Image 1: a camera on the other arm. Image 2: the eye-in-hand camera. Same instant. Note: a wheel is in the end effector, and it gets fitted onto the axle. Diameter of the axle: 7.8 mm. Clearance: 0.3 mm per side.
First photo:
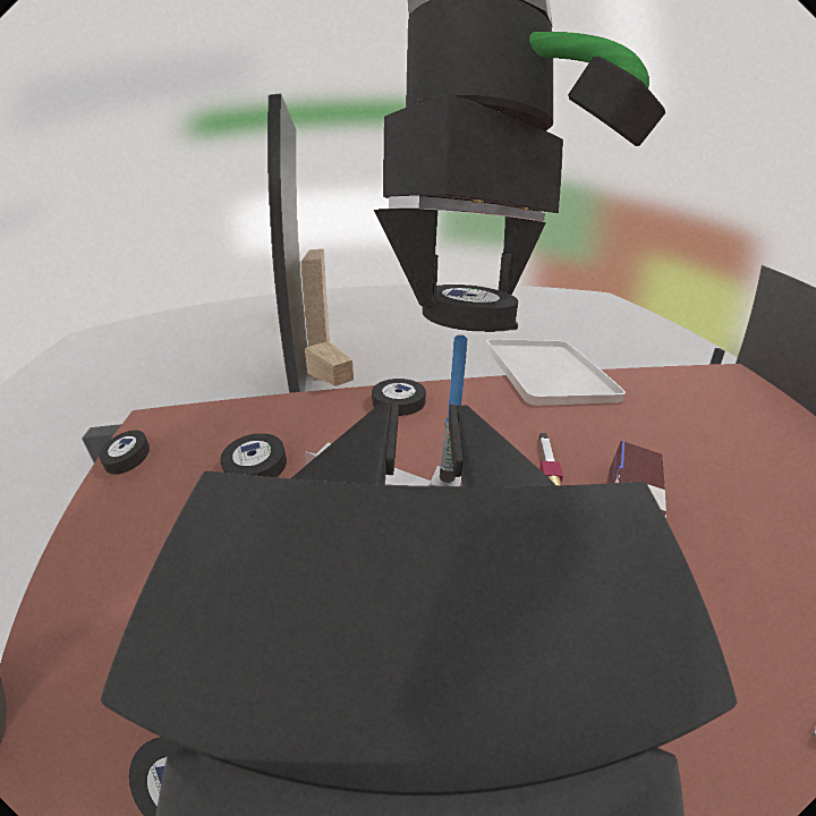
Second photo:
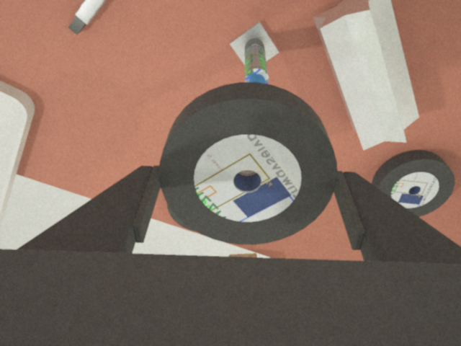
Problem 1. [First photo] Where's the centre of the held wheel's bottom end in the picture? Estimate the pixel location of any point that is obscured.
[468, 316]
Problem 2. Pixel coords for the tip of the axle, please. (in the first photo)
[461, 336]
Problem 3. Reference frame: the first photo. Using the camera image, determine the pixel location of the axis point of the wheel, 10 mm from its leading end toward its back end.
[470, 298]
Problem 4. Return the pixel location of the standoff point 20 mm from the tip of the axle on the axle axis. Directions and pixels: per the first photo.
[463, 301]
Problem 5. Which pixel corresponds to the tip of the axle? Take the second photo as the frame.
[261, 141]
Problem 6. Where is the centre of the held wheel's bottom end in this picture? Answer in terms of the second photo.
[247, 158]
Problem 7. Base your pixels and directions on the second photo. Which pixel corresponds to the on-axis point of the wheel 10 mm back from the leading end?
[247, 176]
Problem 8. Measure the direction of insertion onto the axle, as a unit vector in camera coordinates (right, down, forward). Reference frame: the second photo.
[0.03, -0.58, 0.81]
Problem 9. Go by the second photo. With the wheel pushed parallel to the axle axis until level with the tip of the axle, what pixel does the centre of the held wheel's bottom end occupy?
[246, 141]
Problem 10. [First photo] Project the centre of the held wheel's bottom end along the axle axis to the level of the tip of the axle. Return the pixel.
[467, 334]
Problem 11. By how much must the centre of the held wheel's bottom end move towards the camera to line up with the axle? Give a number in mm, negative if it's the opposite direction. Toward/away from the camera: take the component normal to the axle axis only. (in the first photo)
3.6
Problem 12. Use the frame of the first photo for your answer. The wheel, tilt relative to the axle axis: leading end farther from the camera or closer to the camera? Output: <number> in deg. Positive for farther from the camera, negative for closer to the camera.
1
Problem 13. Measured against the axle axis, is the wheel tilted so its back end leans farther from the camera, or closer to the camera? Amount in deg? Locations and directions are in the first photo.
Closer, 1°
